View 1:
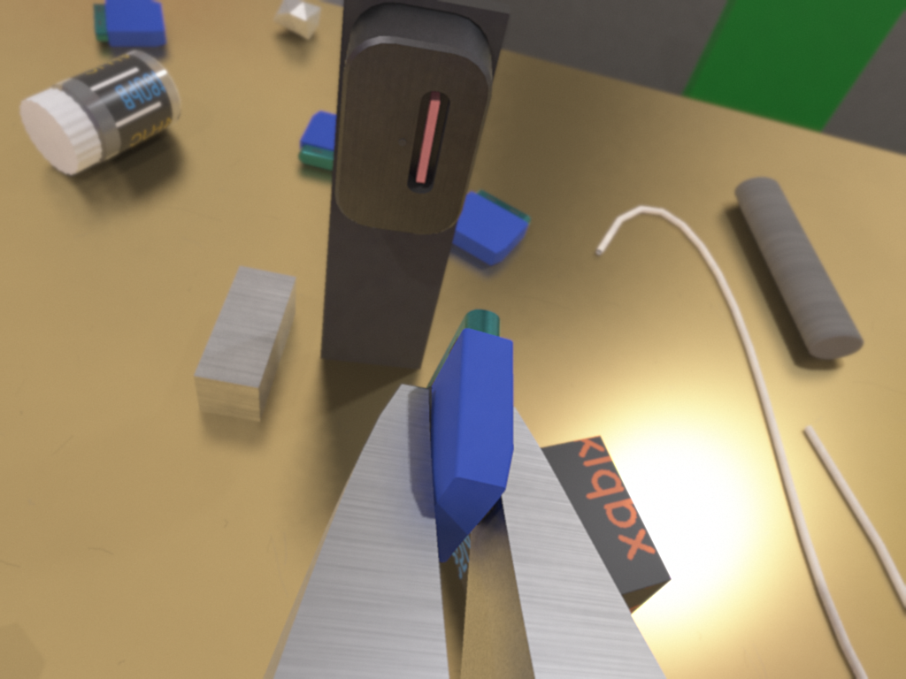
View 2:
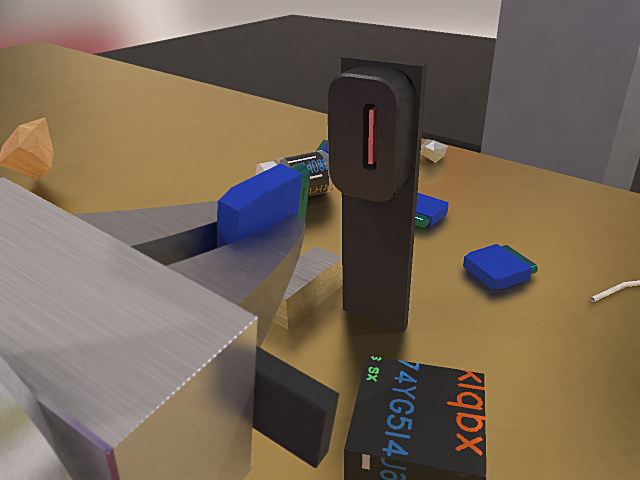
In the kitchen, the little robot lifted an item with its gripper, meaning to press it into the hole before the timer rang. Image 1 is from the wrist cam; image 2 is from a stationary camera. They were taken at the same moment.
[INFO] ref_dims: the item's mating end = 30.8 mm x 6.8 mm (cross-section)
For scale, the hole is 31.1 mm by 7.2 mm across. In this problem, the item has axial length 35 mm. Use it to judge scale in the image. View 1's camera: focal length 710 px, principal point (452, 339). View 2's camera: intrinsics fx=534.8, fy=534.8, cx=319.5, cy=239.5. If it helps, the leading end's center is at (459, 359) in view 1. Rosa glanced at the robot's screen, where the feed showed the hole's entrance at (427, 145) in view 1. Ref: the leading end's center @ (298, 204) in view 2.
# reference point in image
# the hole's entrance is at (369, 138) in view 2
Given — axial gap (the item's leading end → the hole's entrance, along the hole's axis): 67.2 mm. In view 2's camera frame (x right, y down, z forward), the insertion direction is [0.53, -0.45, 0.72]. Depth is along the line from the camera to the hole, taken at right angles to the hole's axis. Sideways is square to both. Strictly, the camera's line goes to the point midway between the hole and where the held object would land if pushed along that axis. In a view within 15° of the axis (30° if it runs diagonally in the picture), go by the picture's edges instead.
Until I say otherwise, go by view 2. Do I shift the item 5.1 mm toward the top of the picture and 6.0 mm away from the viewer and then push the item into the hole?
Not yet. Tilt the item's tail end 4° toward the bottom of the picture, pivoting on its leading end. Roll it 9° anticlockwise, as seen from its tail end. Then make that move, and guide it straight in.
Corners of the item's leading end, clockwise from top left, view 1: (470, 304), (505, 314), (450, 406), (419, 398)
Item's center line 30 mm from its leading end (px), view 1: (451, 497)
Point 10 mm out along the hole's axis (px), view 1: (426, 170)
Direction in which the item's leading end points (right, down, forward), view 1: [0.05, -0.75, 0.66]
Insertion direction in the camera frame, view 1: [0.00, -0.78, 0.63]
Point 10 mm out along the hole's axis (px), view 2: (359, 145)
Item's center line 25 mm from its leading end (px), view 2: (249, 233)
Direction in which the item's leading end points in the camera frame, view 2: [0.58, -0.41, 0.70]
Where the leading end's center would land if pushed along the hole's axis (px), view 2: (386, 141)
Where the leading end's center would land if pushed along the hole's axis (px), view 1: (457, 150)
